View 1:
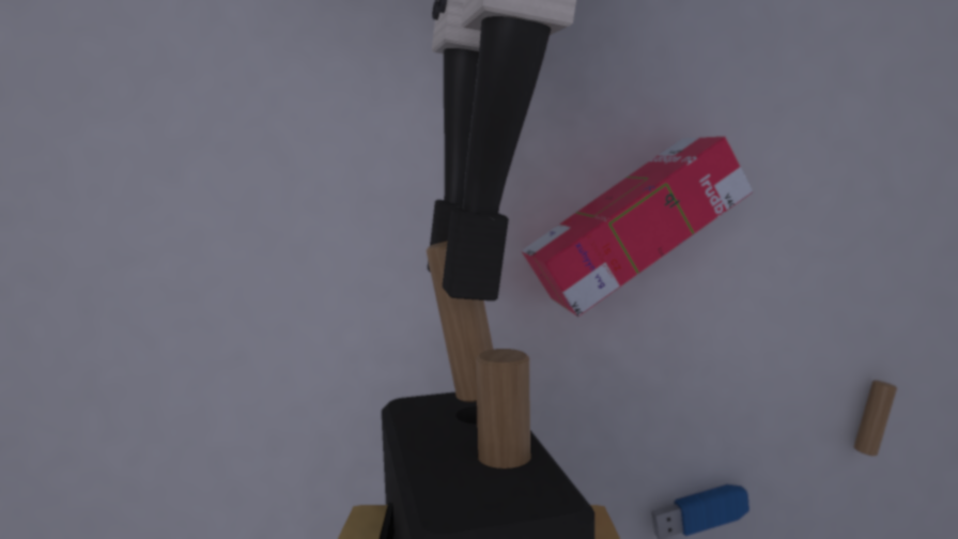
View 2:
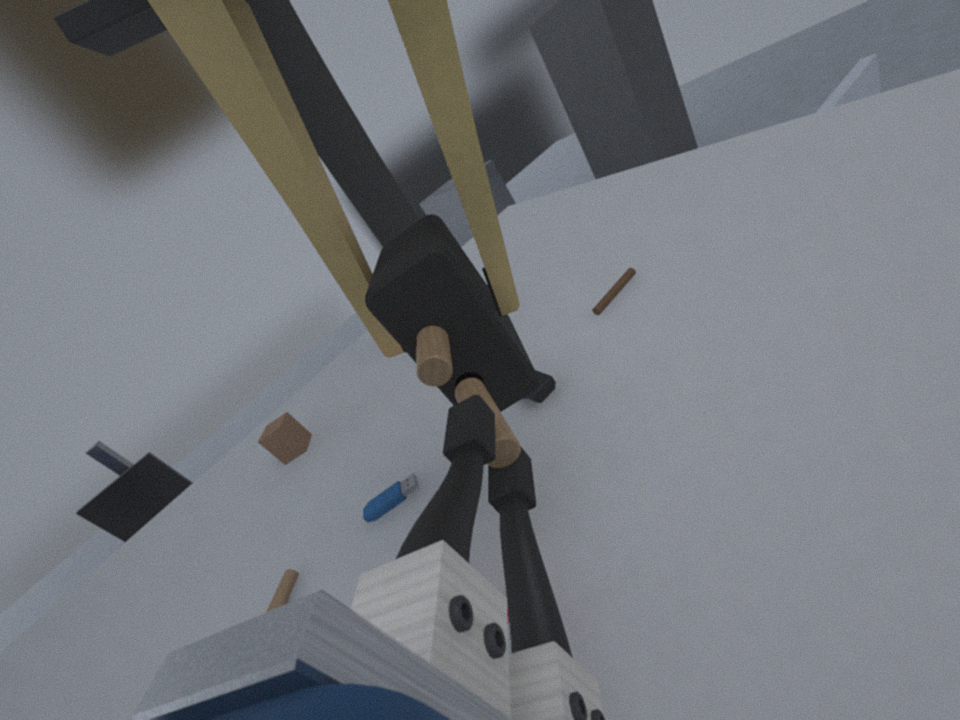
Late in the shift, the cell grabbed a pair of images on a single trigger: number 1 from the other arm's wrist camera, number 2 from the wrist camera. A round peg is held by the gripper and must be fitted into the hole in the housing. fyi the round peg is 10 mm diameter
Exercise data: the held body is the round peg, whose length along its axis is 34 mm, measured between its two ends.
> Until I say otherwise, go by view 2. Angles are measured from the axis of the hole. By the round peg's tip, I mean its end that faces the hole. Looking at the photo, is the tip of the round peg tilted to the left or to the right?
To the left.
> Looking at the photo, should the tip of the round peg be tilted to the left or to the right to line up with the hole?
To the right.
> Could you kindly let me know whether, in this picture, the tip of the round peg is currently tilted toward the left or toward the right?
The tip is tilted toward the left.
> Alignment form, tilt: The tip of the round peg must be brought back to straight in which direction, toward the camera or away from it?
The tip must be brought back 2° toward the camera.
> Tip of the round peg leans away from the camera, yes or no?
Yes
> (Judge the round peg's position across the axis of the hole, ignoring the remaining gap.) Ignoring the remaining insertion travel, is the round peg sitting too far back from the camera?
No.
